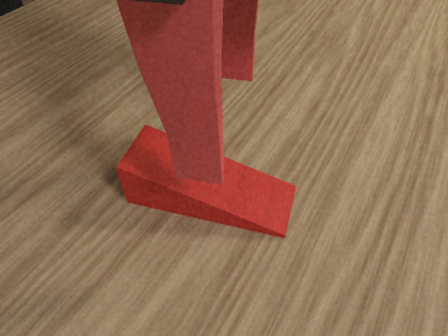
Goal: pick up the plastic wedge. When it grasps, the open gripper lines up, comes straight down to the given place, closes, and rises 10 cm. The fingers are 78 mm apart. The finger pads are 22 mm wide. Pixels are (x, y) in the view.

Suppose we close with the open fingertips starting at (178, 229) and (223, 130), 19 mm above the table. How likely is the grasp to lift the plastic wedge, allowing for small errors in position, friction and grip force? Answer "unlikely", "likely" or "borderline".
borderline
